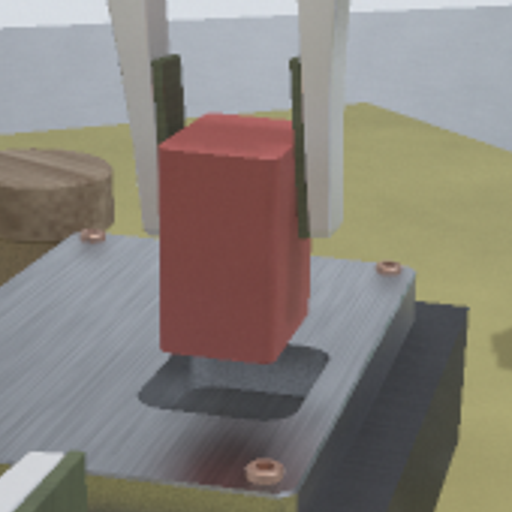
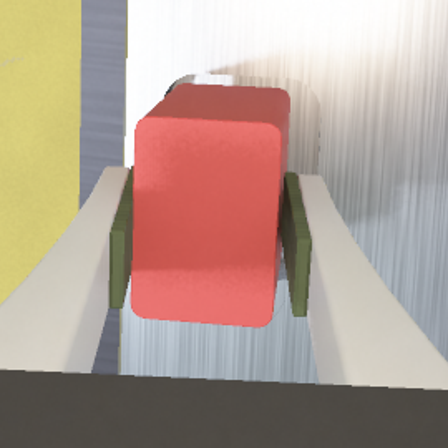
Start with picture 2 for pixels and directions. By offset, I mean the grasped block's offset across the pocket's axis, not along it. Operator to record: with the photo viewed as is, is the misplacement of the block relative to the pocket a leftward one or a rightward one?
Leftward

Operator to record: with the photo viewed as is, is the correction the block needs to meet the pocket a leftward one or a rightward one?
Rightward

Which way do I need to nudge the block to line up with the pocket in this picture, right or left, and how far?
Right, 1 mm

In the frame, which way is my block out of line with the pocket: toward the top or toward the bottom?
top

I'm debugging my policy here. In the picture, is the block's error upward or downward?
Upward
